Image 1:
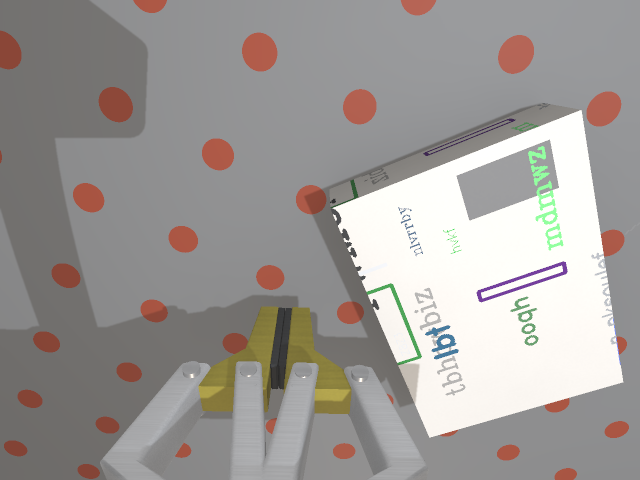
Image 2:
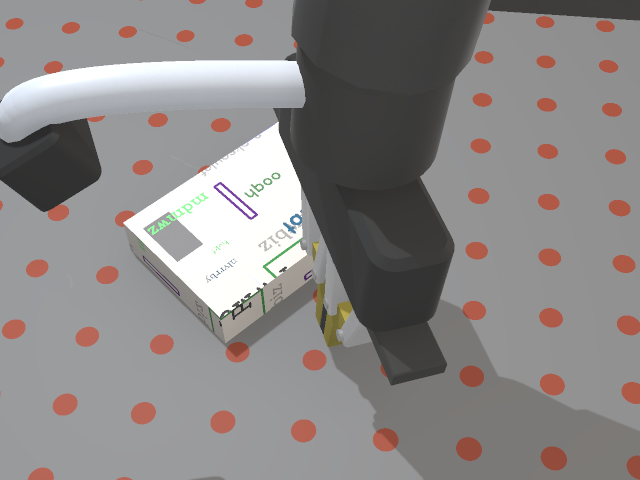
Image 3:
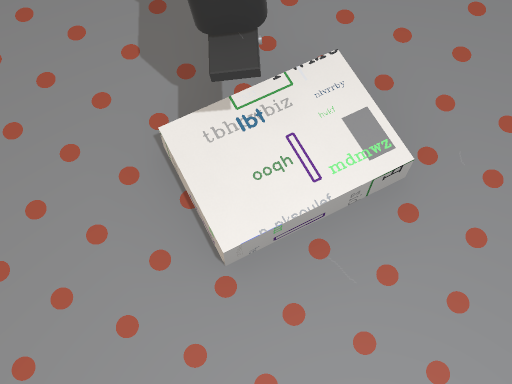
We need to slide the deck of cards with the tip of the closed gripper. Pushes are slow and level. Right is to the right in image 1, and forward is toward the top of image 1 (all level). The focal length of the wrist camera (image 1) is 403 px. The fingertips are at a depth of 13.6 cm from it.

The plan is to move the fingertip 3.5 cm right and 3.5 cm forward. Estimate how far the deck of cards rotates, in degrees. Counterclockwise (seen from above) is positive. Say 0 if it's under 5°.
-26

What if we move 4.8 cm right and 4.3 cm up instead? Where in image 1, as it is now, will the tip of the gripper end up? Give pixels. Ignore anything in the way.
(470, 421)

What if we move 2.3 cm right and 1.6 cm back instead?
(352, 355)

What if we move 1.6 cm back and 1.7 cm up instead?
(282, 391)

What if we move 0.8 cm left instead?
(262, 318)

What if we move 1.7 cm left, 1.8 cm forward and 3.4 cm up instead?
(199, 337)

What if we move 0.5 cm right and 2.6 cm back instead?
(300, 379)
